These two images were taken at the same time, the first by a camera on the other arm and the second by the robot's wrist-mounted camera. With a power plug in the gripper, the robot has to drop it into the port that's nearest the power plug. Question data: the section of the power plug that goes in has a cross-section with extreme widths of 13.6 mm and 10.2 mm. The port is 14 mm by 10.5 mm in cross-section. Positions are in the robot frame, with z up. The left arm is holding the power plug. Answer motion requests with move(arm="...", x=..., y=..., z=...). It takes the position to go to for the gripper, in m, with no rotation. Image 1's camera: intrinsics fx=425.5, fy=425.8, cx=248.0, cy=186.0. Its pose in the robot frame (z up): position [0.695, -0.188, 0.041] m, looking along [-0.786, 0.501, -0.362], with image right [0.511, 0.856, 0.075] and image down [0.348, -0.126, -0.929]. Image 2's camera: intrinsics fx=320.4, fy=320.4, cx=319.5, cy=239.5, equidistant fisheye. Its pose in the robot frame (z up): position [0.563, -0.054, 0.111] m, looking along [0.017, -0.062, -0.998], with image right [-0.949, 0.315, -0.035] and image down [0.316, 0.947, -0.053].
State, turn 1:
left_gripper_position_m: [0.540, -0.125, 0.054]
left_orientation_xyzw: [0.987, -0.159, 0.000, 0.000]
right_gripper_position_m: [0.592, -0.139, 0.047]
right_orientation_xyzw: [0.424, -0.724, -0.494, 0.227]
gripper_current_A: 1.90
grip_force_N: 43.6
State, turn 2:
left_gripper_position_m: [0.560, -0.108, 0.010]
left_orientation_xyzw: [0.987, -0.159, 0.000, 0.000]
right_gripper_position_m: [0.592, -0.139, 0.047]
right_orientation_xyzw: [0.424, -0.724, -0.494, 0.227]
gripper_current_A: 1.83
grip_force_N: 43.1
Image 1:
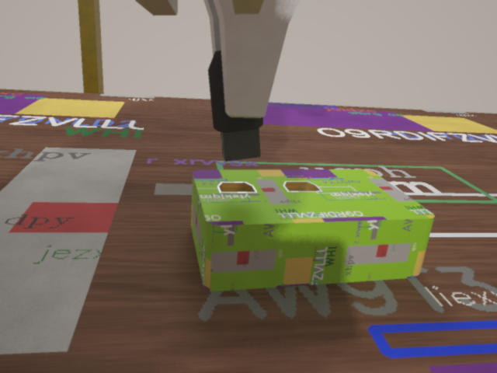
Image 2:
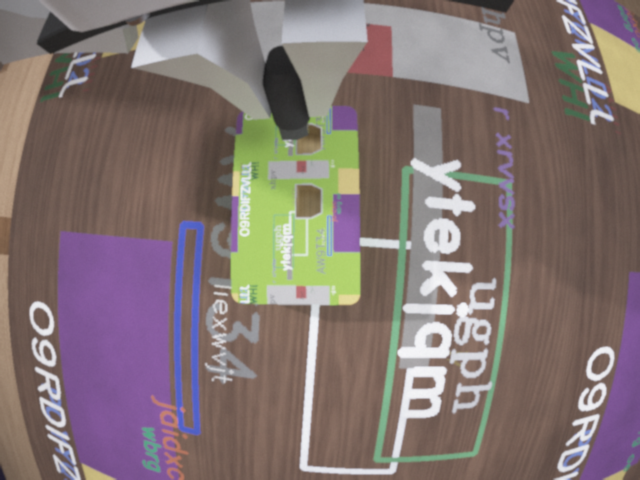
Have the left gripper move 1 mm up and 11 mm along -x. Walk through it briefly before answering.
Now at [0.560, -0.108, 0.010]
Move by [-0.011, 0.000, 0.001]
x: 0.560 - 0.011 = 0.549
y: -0.108 + 0.000 = -0.108
z: 0.010 + 0.001 = 0.011
Final answer: move(arm="left", x=0.549, y=-0.108, z=0.011)
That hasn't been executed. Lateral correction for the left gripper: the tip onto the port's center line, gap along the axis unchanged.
move(arm="left", x=0.556, y=-0.107, z=0.010)
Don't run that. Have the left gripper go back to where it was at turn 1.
move(arm="left", x=0.540, y=-0.125, z=0.054)
